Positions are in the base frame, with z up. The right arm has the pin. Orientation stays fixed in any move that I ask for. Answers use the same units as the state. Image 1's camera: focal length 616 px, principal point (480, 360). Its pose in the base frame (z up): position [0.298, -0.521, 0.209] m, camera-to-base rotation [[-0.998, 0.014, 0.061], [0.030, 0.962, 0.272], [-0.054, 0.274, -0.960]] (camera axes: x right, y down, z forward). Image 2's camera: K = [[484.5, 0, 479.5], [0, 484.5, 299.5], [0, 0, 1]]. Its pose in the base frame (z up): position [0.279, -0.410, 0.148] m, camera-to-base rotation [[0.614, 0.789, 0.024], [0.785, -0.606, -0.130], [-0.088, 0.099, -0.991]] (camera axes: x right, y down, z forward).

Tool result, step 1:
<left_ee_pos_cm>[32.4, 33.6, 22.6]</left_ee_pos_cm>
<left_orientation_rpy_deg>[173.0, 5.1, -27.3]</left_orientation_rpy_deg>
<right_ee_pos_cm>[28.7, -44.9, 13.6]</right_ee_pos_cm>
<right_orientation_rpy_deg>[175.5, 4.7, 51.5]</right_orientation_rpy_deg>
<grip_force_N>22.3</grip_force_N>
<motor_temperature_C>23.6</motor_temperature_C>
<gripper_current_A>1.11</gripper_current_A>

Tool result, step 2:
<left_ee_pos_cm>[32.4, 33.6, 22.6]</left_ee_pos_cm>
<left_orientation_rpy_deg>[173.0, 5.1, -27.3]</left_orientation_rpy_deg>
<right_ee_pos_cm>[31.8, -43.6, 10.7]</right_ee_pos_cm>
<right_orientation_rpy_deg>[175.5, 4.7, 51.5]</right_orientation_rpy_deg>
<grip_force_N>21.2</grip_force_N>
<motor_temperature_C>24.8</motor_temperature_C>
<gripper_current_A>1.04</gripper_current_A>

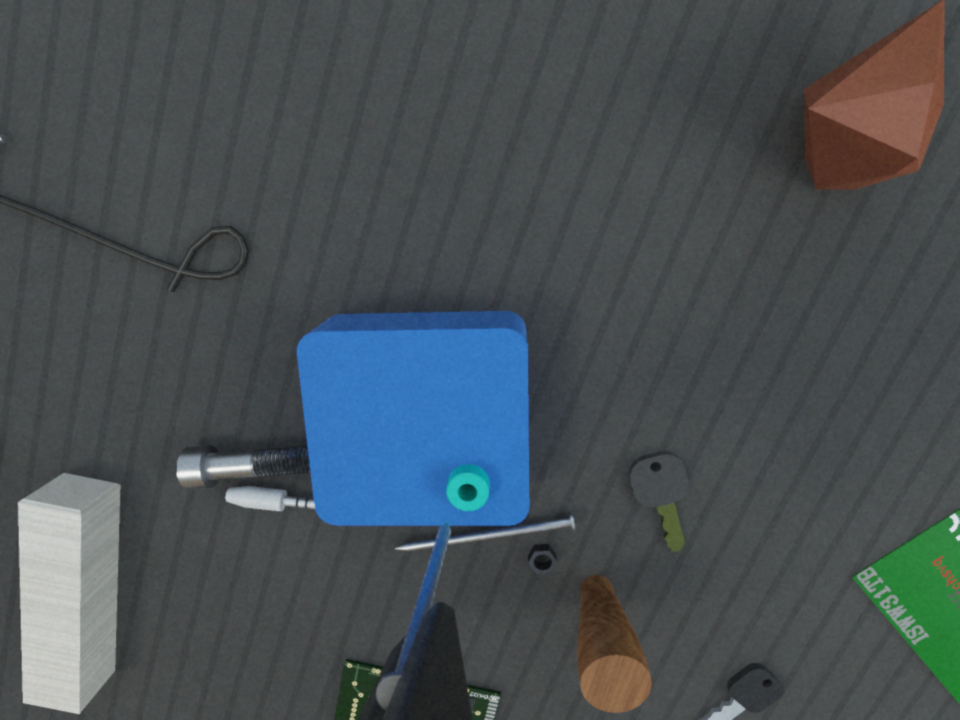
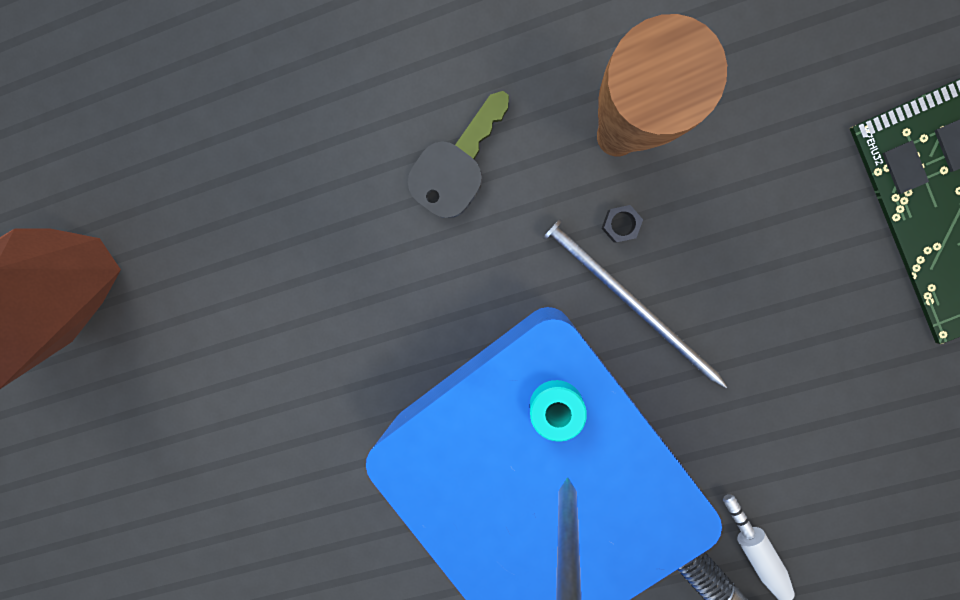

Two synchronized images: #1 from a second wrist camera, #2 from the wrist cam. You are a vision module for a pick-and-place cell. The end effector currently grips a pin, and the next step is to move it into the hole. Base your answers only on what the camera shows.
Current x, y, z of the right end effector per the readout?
[31.8, -43.6, 10.7]

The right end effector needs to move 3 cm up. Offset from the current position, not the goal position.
[0.0, 0.0, 3.0]

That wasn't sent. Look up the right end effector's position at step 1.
[28.7, -44.9, 13.6]

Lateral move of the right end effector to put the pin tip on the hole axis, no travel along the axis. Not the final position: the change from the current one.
[-0.4, 0.3, 0.0]
